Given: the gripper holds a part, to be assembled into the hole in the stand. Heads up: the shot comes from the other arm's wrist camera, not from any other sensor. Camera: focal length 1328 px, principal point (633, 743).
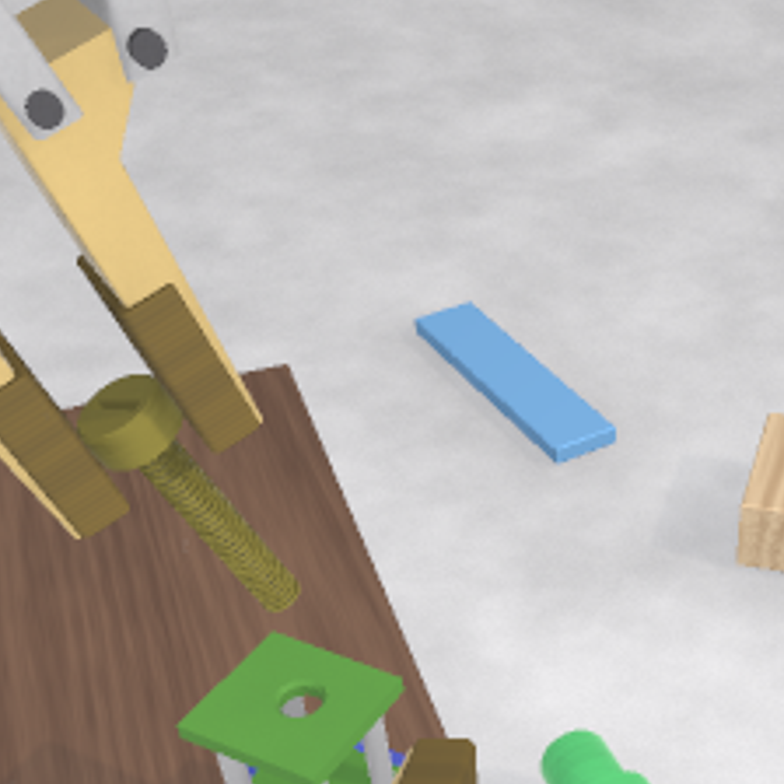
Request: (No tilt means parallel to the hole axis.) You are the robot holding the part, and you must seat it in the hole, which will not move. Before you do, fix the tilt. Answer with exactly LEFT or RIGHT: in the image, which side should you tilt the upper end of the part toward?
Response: RIGHT
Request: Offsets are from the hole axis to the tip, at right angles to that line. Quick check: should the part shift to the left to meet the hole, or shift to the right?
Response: It should shift to the left.
